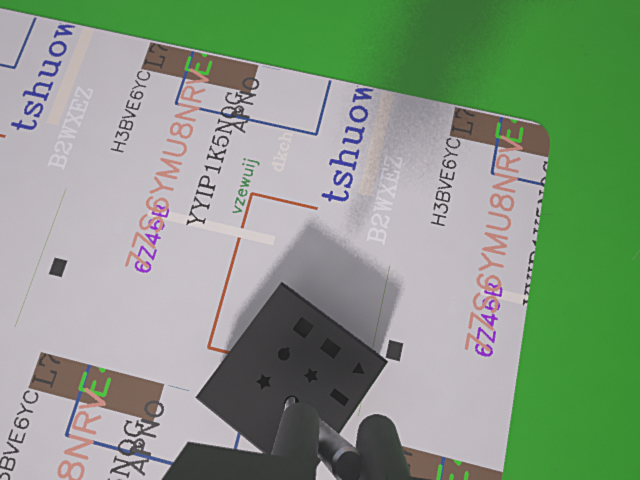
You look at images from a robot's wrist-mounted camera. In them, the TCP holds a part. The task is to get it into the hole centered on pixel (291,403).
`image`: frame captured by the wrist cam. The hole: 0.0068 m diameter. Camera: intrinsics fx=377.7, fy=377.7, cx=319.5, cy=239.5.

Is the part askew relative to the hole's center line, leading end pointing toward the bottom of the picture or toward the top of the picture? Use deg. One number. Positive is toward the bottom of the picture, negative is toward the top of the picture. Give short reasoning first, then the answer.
Leading end at (289, 405)
50 mm back along its center line: (321, 437)
If it were straight, that would be at (270, 459)
The difference has a component of 19.6 px toward the top of the picture
At about 4.45 px/mm, that's 19.6 / 4.45 = 4.4 mm
Its back end leans asin(4.4 / 50) = 5° that way, so its leading end points toward the bottom of the picture
Answer: 5
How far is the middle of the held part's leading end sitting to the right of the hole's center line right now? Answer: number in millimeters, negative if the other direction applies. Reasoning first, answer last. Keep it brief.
Leading end at (289, 405), hole at (291, 403)
Gap along the axis ≈ 30.0 mm
Pushed straight in, it lands at (295, 388)
Its miss has a component of 3.6 px to the right
Scale that way ≈ 2.24 px/mm
Offset = 3.6 / 2.24 = 1.6 mm
Answer: 1.6
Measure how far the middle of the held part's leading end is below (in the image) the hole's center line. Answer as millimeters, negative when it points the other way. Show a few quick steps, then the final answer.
Leading end at (289, 405), hole at (291, 403)
Gap along the axis ≈ 30.0 mm
Pushed straight in, it lands at (295, 388)
Its miss has a component of 15.2 px toward the top of the picture
Scale that way ≈ 2.36 px/mm
Offset = 15.2 / 2.36 = 6.4 mm
Answer: -6.4
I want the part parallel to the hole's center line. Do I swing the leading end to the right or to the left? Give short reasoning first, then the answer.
Leading end at (289, 405)
50 mm back along its center line: (321, 437)
If it were straight, that would be at (270, 459)
The difference has a component of 49.5 px to the right
At about 4.12 px/mm, that's 49.5 / 4.12 = 12.0 mm
Its back end leans asin(12.0 / 50) = 14° that way, so its leading end points to the left
Answer: Right
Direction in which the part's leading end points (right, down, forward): [-0.23, 0.25, 0.94]
